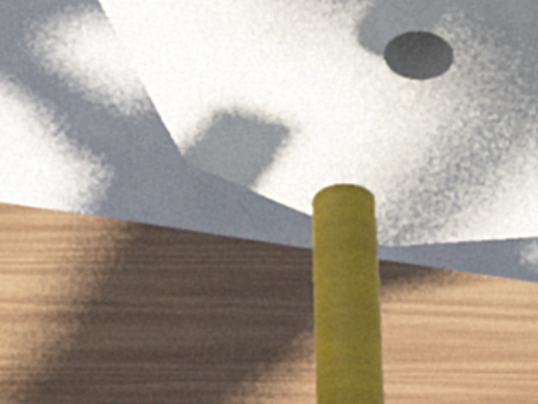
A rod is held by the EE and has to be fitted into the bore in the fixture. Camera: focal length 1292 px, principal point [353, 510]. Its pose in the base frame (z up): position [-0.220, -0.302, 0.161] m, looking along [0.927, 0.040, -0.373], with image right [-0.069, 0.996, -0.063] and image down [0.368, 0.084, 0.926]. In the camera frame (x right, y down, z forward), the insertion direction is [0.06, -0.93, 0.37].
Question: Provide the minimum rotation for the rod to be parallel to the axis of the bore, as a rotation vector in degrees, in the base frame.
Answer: [5, 0, 0]

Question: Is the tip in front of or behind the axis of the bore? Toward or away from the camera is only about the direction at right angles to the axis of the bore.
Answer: Behind

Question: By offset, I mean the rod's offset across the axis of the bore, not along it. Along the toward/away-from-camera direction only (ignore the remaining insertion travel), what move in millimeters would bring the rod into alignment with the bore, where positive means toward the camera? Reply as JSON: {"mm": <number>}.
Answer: {"mm": 7}

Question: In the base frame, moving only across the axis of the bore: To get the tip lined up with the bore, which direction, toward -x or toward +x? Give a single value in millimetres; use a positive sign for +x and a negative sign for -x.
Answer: -8

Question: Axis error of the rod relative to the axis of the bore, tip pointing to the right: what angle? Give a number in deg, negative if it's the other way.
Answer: -5

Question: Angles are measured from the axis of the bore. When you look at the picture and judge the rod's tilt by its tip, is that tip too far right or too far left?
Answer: The tip is too far left.

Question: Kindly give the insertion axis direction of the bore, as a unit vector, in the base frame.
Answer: [0.00, 0.00, -1.00]

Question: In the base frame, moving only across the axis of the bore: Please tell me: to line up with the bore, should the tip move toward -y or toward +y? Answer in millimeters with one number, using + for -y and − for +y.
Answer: -8

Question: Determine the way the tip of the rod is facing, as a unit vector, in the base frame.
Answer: [0.00, -0.09, -1.00]

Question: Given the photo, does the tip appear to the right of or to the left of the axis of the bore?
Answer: Left

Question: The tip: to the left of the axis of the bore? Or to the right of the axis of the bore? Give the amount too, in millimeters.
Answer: 8 mm left
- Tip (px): [343, 202]
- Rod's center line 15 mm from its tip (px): [347, 303]
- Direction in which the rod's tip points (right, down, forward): [-0.03, -0.93, 0.37]
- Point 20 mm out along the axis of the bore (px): [411, 185]
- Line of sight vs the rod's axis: 55 degrees
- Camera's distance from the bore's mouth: 17.7 cm

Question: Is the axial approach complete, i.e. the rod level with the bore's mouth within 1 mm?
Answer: No
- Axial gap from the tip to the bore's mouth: 18 mm
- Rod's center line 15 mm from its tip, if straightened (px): [335, 302]
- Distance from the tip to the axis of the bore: 11 mm
